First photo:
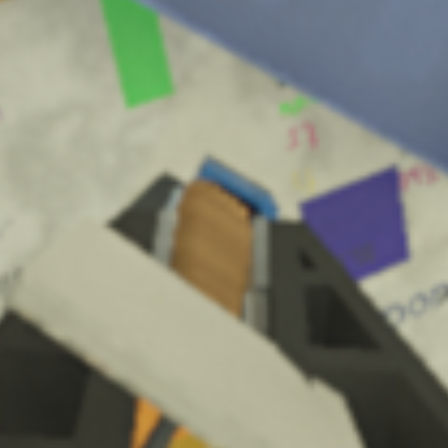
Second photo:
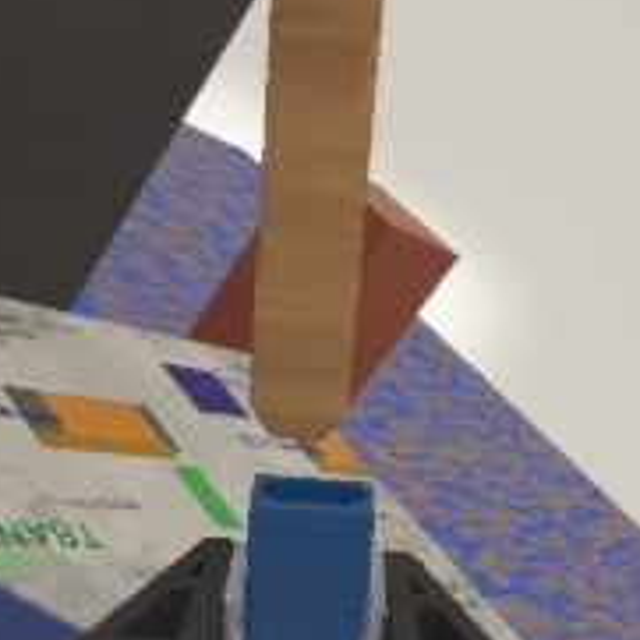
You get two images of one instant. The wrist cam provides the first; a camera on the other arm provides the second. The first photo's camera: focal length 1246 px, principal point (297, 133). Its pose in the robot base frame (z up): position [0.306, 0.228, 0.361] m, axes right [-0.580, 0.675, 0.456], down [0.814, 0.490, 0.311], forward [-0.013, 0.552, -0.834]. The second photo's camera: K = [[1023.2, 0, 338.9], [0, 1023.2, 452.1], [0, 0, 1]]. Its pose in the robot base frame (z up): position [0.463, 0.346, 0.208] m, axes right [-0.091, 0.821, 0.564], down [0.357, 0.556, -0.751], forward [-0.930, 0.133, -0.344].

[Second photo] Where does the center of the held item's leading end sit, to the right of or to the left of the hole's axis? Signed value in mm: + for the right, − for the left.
-3.2
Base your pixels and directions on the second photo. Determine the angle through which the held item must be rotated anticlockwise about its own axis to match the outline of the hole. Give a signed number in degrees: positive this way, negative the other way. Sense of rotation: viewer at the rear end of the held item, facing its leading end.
5
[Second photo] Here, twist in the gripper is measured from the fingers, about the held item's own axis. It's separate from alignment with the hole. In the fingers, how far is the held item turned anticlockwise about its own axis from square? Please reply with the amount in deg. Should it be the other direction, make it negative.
-32
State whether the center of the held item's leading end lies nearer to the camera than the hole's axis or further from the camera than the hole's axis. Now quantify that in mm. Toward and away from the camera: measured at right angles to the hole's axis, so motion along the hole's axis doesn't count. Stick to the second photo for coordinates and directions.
Further, 0.1 mm
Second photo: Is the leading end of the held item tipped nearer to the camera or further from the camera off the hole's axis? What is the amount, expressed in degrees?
0°
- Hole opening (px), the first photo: (228, 211)
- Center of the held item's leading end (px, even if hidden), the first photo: (214, 206)
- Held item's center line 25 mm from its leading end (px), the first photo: (213, 218)
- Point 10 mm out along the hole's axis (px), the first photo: (228, 215)
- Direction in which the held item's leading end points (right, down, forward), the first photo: [-0.06, -0.03, 1.00]
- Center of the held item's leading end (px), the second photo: (296, 434)
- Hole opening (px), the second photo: (313, 491)
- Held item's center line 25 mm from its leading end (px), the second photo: (308, 263)
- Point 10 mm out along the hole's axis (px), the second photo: (318, 428)
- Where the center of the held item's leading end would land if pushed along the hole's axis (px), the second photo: (292, 489)
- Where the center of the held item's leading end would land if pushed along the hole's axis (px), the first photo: (215, 202)
